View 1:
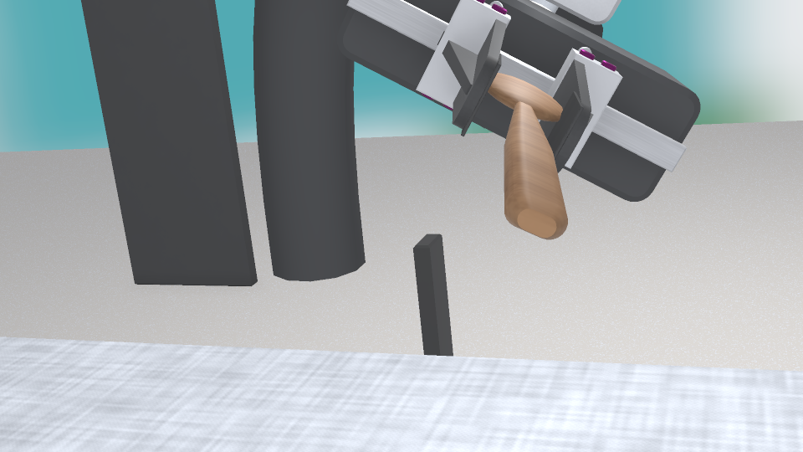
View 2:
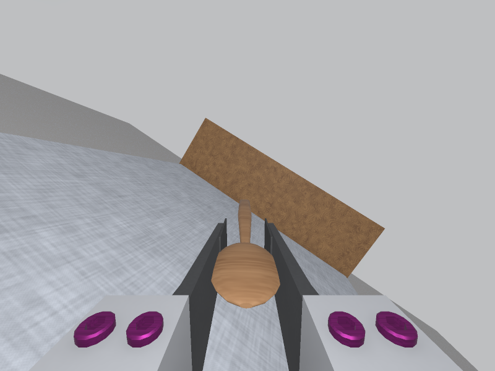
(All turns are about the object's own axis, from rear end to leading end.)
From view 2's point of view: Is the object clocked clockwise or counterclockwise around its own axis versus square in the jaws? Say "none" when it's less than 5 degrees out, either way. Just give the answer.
none
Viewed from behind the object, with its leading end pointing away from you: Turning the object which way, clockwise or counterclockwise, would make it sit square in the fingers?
Counterclockwise
